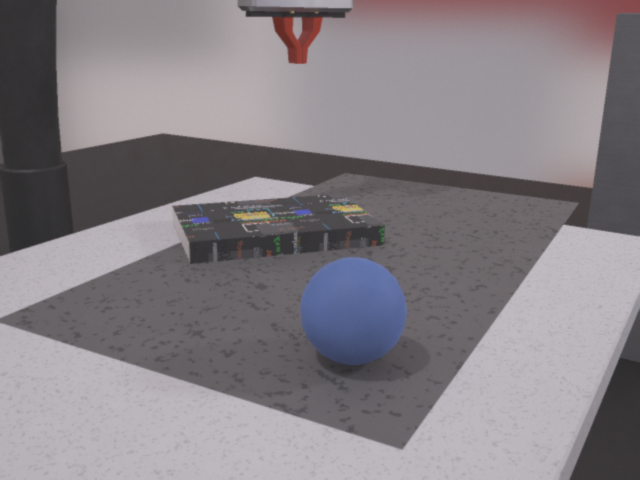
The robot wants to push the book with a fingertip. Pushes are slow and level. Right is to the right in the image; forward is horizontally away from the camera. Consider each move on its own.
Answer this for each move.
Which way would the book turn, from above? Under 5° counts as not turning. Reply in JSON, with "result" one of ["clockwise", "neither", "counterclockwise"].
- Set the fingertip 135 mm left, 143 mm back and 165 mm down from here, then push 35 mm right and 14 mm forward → {"result": "neither"}
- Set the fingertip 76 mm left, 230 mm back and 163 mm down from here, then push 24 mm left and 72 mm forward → {"result": "clockwise"}
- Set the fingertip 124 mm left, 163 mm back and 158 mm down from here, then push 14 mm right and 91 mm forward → {"result": "clockwise"}
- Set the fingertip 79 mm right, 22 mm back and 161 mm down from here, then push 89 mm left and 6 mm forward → {"result": "counterclockwise"}
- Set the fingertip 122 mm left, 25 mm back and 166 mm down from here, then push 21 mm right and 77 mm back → {"result": "counterclockwise"}
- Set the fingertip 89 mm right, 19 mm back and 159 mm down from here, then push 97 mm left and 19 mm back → {"result": "counterclockwise"}
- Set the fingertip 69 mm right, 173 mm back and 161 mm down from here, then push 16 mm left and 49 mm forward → {"result": "counterclockwise"}
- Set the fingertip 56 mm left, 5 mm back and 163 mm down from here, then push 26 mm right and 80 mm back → {"result": "neither"}
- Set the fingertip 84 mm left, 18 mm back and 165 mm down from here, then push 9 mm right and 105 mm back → {"result": "counterclockwise"}
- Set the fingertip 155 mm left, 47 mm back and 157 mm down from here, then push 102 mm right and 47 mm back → {"result": "counterclockwise"}
